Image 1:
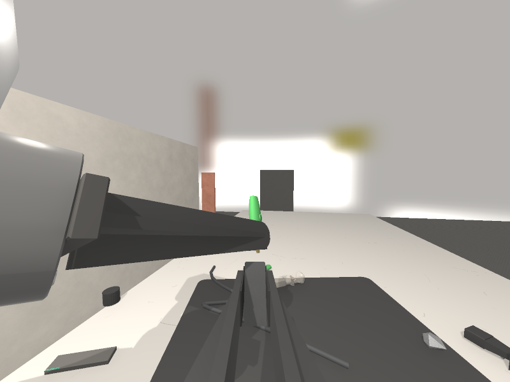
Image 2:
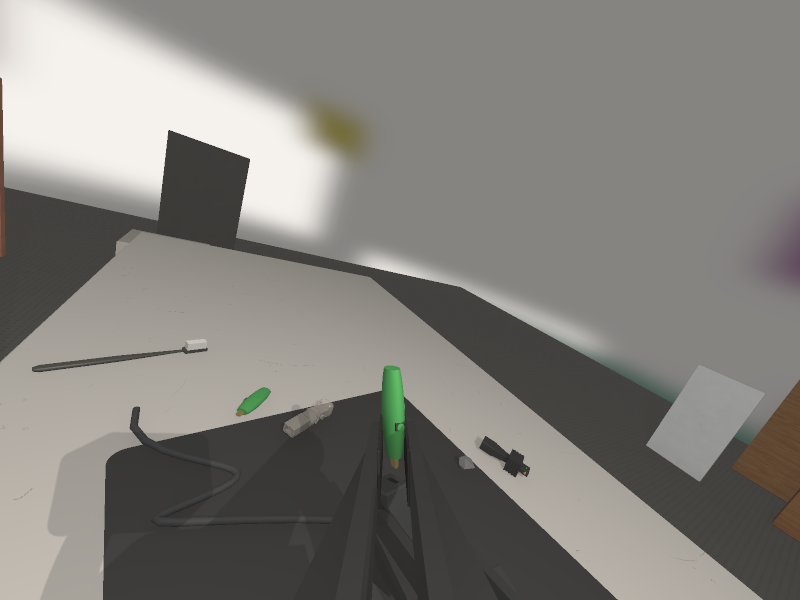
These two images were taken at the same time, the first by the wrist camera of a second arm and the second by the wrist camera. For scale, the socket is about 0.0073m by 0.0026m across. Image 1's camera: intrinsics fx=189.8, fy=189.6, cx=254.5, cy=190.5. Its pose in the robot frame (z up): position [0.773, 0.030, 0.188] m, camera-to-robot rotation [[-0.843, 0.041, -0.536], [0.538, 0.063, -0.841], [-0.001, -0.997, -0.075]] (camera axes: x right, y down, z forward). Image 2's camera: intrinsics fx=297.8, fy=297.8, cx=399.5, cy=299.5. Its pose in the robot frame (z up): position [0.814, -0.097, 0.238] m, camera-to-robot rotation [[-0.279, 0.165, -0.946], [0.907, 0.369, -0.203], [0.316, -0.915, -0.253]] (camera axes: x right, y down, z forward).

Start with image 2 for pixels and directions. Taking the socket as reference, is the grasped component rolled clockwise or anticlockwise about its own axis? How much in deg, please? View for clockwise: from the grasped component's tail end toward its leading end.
Unclear from this view: somewhere between 45° clockwise and 8° clockwise. A closer look or another angle would help.
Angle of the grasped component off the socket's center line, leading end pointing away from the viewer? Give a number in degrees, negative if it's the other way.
6
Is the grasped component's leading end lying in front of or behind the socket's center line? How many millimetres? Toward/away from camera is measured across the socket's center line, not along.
in front, 1.0 mm
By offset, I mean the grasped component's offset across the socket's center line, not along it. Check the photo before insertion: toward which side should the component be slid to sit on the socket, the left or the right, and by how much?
The left, 0.8 mm
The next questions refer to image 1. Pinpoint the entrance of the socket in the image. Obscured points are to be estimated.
[258, 262]
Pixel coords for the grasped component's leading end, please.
[258, 253]
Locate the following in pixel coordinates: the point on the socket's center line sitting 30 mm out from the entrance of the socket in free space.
[257, 226]
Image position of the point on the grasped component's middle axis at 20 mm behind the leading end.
[256, 229]
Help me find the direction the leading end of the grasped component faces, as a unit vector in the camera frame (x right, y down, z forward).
[0.08, 0.93, -0.35]
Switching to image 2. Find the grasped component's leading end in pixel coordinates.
[394, 466]
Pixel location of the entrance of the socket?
[392, 480]
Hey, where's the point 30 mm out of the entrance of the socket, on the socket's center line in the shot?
[391, 418]
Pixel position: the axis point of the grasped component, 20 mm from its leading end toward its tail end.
[393, 426]
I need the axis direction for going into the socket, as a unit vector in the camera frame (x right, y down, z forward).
[0.03, 0.99, -0.11]
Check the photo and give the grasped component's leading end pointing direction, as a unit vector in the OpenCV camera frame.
[0.02, 1.00, 0.00]
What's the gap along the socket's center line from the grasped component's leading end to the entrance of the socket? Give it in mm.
7.1 mm
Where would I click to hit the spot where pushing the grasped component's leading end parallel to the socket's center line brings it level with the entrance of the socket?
[394, 481]
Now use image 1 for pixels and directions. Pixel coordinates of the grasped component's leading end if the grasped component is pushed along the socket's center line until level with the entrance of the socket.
[258, 262]
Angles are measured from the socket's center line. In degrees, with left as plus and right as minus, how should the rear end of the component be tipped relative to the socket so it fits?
-4°
